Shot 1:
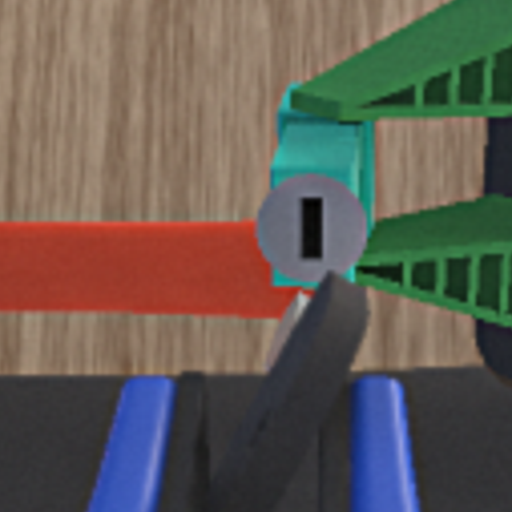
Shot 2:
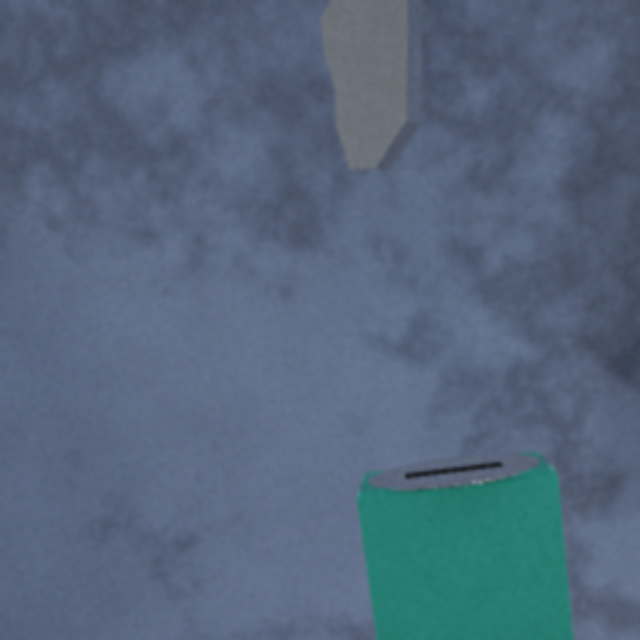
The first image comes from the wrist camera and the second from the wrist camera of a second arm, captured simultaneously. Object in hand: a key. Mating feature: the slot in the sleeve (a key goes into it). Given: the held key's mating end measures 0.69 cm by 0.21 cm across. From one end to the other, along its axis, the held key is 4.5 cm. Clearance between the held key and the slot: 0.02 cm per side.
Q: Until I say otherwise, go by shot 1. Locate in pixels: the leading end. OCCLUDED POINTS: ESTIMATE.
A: [292, 321]
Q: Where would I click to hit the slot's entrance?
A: [311, 228]
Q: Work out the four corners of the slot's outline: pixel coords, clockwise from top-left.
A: [300, 197], [322, 197], [322, 259], [300, 259]
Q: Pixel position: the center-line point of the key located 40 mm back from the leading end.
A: [278, 438]
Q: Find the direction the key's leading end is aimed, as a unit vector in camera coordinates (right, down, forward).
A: [0.00, -0.01, 1.00]
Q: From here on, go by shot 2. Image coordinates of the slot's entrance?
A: [453, 470]
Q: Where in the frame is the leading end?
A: [369, 169]
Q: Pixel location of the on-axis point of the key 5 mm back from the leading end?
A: [369, 92]
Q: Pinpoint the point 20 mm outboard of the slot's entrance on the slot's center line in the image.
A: [420, 191]
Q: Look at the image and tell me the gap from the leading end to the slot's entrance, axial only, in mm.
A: 21.9 mm
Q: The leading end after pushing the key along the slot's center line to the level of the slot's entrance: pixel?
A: [409, 475]
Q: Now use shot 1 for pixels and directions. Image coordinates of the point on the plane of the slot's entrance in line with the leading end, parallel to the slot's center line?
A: [307, 256]
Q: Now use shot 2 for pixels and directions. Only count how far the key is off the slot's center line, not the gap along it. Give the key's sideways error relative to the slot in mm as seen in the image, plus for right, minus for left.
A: -3.4 mm
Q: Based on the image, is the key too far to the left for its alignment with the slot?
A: Yes
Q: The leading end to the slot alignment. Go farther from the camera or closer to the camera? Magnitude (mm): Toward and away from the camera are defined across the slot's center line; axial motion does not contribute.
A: Closer, 0.5 mm
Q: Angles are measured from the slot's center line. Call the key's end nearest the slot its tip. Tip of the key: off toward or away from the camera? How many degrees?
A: Away, 3°
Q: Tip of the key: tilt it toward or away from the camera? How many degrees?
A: Toward, 3°
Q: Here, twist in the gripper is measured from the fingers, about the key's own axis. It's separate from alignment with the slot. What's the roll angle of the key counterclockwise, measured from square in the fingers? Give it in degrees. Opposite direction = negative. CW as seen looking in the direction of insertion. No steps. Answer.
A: -29
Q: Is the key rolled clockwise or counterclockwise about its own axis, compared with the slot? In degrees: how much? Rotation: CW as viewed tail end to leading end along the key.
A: Clockwise, 29 degrees
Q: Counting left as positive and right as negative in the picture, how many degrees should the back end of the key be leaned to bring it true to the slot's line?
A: 8°
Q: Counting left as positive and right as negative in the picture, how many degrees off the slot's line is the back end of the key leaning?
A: -8°
